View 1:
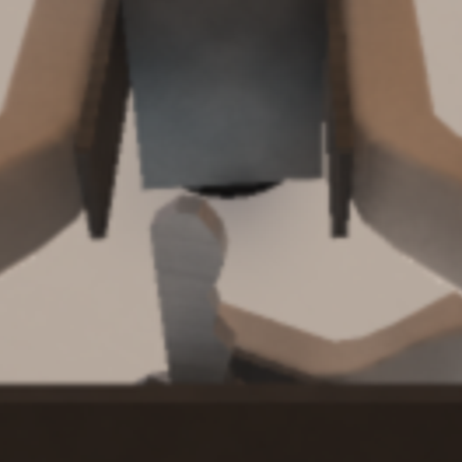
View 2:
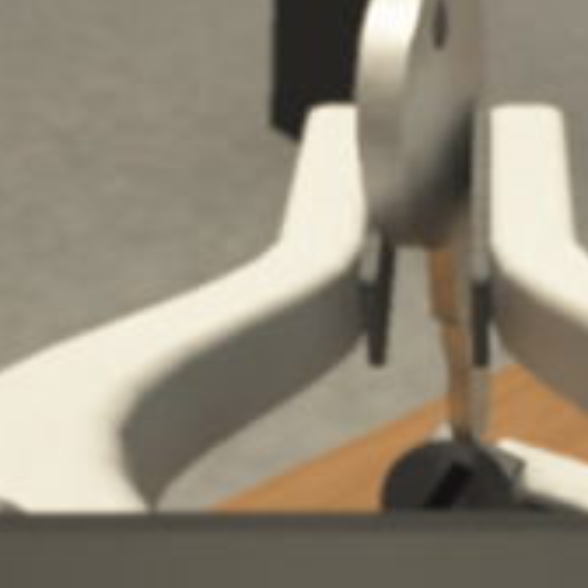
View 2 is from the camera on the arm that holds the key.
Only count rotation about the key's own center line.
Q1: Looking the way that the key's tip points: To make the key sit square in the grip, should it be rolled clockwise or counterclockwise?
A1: Counterclockwise
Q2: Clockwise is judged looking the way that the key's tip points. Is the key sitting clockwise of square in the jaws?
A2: Yes
